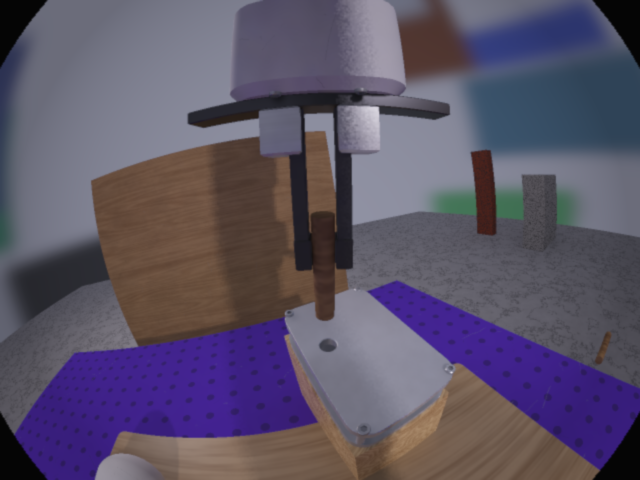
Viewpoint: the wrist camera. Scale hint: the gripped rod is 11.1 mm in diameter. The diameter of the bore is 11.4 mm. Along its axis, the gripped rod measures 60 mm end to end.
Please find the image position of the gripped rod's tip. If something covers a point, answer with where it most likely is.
(325,314)

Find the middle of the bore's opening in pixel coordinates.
(328,344)

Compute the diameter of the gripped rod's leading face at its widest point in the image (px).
19 px

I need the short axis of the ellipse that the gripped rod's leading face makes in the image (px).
13 px

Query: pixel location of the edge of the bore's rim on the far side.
(327,338)

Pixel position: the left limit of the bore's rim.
(319,345)

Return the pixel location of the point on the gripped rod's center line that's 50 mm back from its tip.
(323,234)

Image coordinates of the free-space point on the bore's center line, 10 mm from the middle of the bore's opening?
(327,334)

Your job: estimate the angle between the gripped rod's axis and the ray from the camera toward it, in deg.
47°

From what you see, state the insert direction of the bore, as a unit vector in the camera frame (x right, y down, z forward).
[0.06, 0.92, 0.39]

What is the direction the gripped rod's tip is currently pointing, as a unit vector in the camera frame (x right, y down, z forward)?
[0.03, 0.91, 0.41]

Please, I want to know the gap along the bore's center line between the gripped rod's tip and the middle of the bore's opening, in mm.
27 mm

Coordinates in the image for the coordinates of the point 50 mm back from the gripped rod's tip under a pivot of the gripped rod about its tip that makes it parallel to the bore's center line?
(319,233)

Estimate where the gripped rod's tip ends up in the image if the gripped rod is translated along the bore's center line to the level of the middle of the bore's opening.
(326,344)

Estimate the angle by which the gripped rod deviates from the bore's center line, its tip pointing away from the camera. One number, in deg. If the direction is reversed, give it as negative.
+1

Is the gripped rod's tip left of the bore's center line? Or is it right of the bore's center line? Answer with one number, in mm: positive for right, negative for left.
-1

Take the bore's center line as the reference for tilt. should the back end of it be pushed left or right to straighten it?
left

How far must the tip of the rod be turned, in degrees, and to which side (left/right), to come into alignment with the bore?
2 degrees, right
